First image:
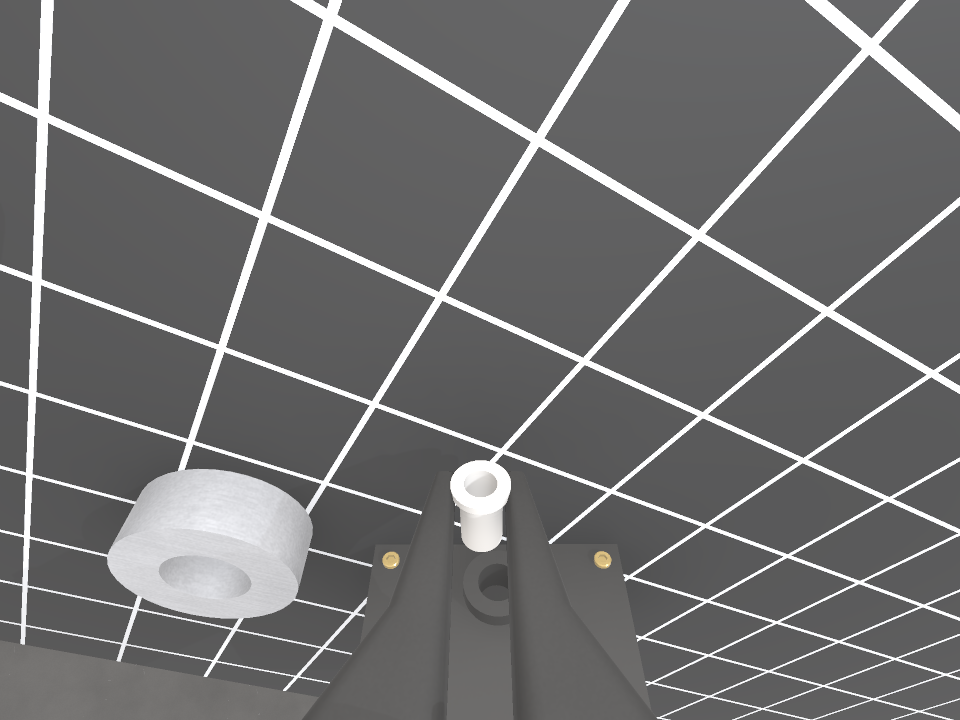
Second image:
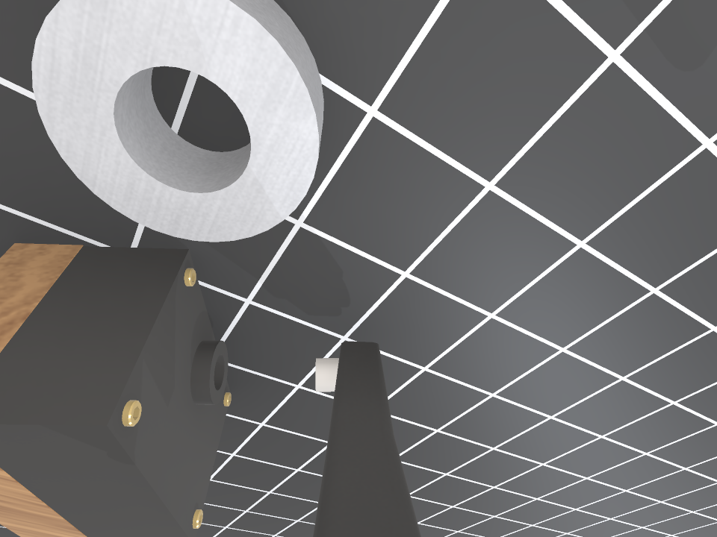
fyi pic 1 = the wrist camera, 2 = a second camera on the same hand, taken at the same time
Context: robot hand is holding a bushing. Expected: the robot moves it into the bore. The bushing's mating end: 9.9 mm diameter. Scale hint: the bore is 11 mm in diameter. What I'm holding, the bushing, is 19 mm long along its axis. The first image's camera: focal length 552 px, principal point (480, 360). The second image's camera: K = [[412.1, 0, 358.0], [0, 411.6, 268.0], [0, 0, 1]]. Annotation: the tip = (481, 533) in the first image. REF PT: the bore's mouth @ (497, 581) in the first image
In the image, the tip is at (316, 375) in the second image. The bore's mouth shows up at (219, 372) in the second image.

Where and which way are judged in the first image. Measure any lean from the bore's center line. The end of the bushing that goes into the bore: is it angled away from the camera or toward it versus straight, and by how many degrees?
Toward the camera, 2.3°
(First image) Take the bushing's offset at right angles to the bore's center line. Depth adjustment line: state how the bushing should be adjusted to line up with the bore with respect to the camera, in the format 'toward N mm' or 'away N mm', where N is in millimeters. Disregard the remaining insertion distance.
away 3.5 mm
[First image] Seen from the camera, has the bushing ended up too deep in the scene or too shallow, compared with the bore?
Too shallow
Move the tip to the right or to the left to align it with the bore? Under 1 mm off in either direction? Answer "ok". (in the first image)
Right
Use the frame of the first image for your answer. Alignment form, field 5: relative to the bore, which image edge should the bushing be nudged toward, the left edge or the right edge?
Right edge
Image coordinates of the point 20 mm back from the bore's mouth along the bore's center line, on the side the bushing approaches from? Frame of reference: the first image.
(498, 543)
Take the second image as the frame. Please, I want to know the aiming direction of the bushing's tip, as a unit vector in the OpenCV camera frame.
[-1.00, 0.01, -0.06]
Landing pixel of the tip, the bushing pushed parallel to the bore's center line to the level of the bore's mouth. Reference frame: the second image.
(214, 373)
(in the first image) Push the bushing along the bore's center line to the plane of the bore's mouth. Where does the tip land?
(481, 593)
